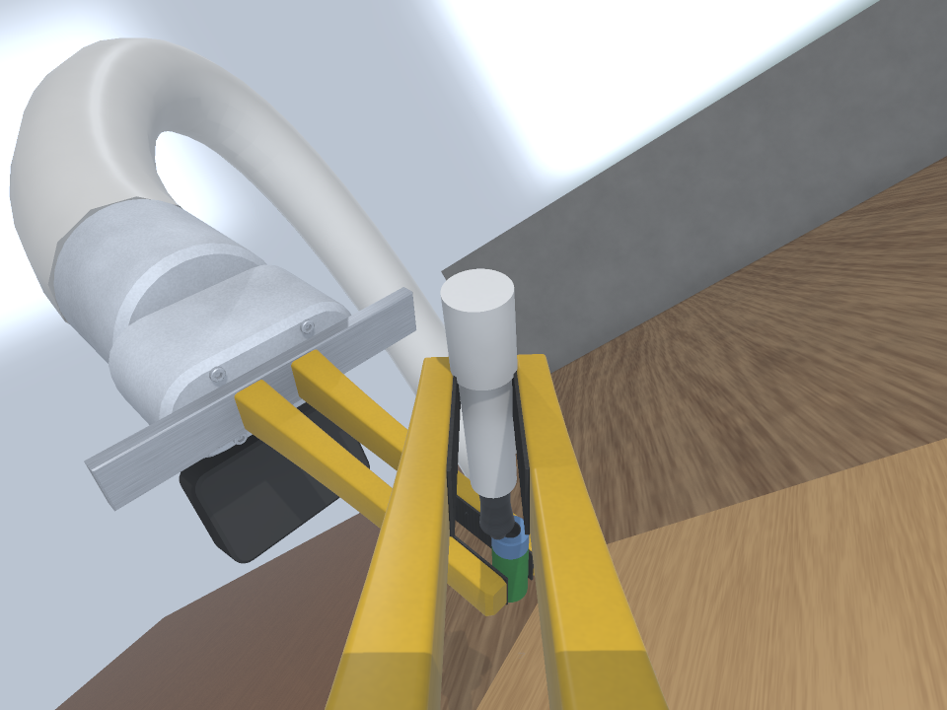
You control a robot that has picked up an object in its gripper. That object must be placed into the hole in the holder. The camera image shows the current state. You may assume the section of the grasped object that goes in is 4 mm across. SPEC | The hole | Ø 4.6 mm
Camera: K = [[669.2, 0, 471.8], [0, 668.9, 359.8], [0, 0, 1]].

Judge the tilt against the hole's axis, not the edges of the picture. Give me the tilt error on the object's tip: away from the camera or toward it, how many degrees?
Away from the camera, 3°
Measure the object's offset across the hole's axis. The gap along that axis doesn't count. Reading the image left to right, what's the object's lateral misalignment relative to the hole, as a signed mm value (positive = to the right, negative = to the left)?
-2.9 mm
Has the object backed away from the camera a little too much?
No
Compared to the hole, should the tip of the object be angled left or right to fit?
Left.
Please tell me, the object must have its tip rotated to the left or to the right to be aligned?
To the left.
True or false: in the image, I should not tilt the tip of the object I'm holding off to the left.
False
